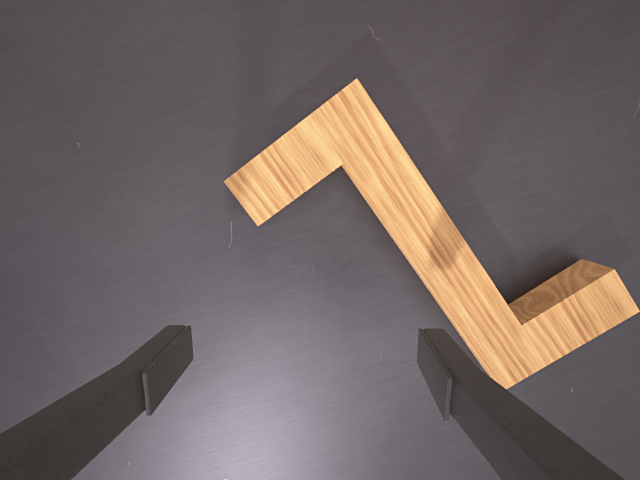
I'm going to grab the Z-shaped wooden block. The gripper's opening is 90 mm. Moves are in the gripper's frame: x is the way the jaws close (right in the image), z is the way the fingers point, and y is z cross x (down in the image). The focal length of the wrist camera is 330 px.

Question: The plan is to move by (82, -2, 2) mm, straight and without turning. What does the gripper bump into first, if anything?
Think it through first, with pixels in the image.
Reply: Path of the gripper's tip: (303, 343) to (510, 340)
Height above the table: 45 mm to 43 mm
Nothing is in the way.
Answer: Nothing
